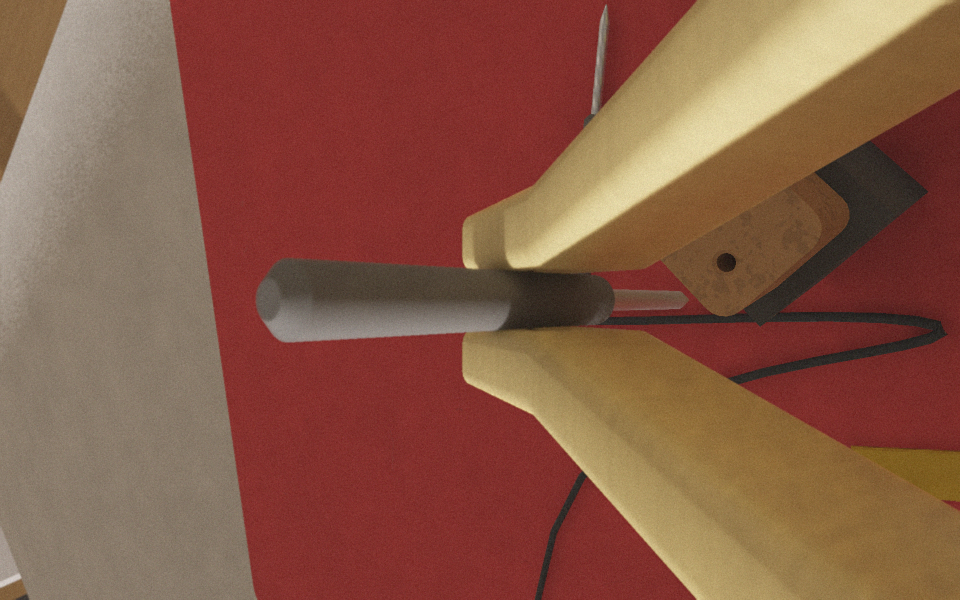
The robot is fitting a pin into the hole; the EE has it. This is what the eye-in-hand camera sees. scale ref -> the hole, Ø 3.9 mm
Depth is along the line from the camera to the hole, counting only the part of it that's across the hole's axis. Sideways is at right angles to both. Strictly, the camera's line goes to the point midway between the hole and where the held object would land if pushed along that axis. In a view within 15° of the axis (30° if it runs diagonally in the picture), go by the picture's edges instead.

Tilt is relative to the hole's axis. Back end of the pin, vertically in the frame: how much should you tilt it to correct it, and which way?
10.5°, down
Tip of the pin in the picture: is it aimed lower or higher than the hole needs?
lower
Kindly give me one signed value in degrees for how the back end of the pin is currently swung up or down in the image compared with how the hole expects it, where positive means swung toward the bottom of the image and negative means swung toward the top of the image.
-10.5°
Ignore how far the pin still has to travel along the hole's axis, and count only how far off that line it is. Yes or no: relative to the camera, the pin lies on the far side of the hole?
Yes
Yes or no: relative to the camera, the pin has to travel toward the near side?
Yes
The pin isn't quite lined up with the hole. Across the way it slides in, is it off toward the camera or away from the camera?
away
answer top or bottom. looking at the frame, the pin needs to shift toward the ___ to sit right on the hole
top
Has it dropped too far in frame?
Yes
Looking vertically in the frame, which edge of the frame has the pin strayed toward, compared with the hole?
The bottom edge
